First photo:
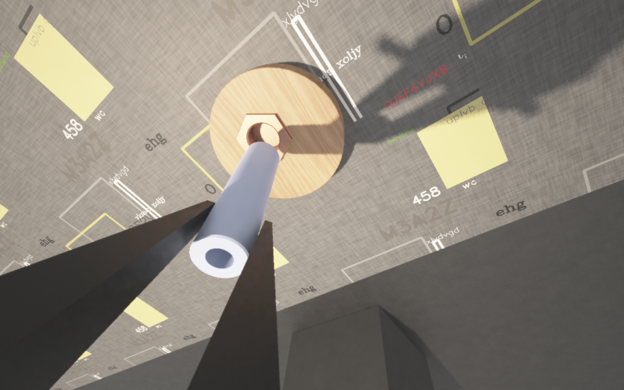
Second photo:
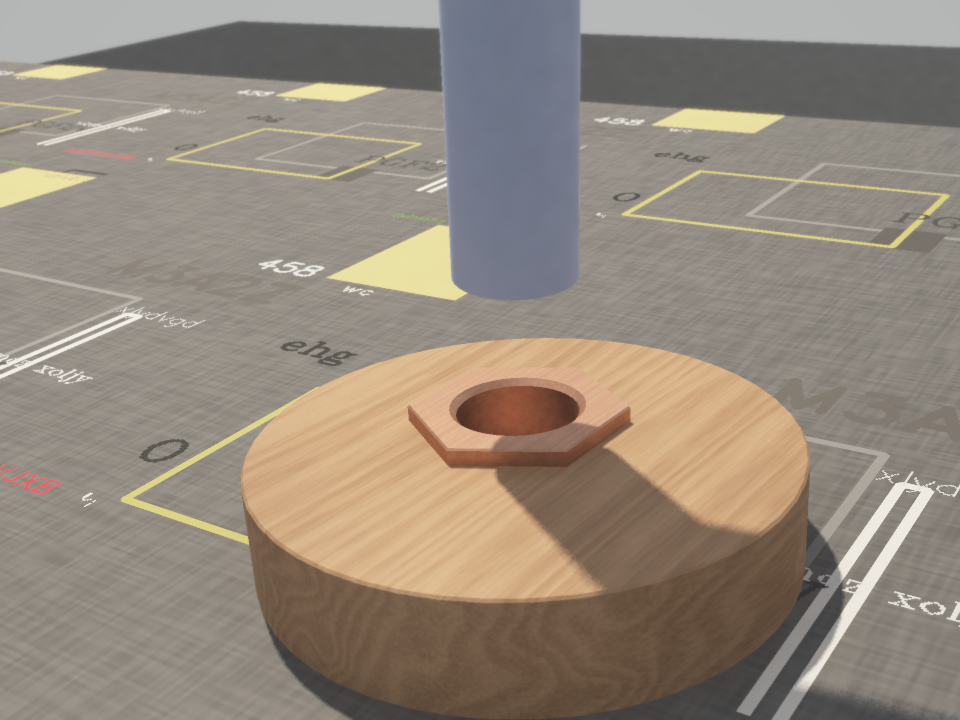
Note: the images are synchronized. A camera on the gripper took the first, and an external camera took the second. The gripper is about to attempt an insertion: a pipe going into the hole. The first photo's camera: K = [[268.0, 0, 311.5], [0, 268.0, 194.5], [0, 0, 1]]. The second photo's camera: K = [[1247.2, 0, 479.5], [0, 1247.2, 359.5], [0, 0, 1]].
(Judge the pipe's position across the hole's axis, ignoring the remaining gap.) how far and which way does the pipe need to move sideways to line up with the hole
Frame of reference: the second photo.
0.9 mm left
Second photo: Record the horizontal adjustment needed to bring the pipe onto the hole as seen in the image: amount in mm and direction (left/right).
0.9 mm left
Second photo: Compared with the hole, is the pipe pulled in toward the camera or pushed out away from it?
Pulled in
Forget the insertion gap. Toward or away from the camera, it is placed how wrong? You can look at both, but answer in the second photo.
Too much toward the camera
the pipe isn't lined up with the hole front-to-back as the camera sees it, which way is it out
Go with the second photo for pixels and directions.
forward, toward the camera
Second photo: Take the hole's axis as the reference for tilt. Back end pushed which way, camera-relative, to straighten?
Away from the camera.
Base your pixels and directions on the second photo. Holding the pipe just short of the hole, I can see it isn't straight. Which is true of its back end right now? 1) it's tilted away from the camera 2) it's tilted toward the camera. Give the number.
2
